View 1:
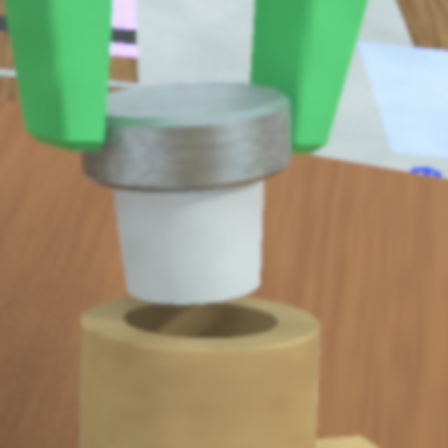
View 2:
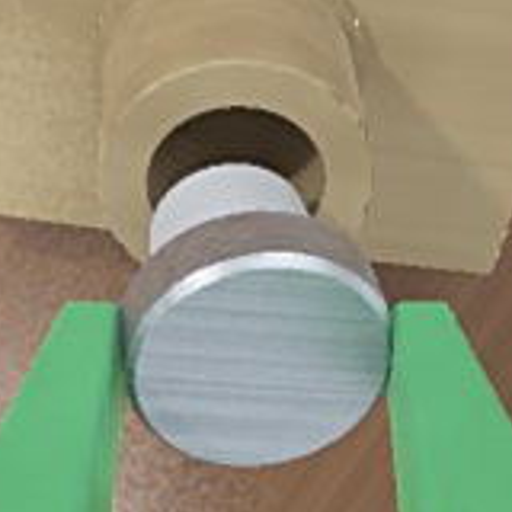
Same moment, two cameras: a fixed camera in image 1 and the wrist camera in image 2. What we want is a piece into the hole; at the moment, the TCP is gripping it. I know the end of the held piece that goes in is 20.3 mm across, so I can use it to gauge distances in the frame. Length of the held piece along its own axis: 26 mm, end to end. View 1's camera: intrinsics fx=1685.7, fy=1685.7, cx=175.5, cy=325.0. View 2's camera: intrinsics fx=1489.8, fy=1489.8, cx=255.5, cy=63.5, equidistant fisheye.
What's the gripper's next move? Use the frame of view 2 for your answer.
Tilt the piece's tail end 6° left, pivoting on its leading end. Move the piece 1.2 mm right and 4.1 mm closer to the camera. Then push it straight in.
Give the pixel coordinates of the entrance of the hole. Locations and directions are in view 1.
(200, 319)
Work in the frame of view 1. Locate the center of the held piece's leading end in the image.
(193, 284)
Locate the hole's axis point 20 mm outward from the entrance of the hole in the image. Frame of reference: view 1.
(204, 173)
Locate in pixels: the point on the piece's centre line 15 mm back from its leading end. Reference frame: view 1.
(187, 178)
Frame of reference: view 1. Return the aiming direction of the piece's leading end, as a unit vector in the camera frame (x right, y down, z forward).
[0.05, 0.95, 0.30]
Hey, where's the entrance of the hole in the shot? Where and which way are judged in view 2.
(235, 183)
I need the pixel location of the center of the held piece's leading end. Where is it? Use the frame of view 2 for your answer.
(228, 231)
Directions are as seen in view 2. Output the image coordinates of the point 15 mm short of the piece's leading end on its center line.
(247, 308)
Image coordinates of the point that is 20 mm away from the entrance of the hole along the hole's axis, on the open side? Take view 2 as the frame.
(243, 287)
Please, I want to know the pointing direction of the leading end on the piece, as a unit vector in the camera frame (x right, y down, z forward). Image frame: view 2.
[-0.15, -0.46, 0.87]
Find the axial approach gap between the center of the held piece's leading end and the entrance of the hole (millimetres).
3.9
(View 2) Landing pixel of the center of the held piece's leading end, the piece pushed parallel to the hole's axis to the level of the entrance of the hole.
(227, 212)
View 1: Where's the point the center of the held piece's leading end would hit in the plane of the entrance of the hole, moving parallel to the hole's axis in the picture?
(192, 312)
